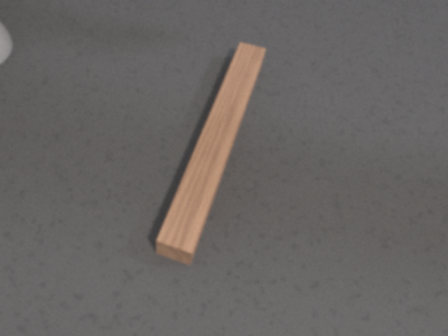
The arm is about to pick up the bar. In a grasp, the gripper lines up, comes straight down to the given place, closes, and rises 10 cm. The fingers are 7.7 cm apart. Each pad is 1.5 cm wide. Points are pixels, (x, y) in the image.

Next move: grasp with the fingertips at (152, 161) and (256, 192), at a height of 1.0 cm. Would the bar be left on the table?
No.
